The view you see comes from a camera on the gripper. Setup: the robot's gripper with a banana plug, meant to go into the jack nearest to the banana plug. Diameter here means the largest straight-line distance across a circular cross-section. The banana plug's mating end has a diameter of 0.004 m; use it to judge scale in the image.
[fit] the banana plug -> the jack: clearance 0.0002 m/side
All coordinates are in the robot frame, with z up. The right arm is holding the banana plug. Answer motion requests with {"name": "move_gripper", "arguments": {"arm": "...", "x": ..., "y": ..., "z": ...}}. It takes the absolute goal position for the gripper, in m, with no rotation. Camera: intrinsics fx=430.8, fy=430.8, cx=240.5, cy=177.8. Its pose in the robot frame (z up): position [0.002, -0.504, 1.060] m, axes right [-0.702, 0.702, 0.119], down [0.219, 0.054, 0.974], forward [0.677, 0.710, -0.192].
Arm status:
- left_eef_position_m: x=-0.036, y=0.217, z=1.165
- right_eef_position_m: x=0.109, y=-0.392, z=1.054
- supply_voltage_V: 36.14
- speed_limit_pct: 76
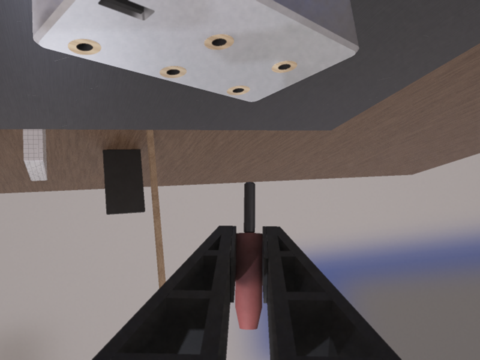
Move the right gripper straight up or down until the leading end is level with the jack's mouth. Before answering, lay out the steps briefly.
Now at x=0.109, y=-0.392, z=1.054
Move by x=0.000, y=0.000, z=-0.035
x: 0.109 + 0.000 = 0.109
y: -0.392 + 0.000 = -0.392
z: 1.054 - 0.035 = 1.019
Answer: {"name": "move_gripper", "arguments": {"arm": "right", "x": 0.109, "y": -0.392, "z": 1.019}}
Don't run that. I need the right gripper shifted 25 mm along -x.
{"name": "move_gripper", "arguments": {"arm": "right", "x": 0.084, "y": -0.392, "z": 1.054}}
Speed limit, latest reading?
76%
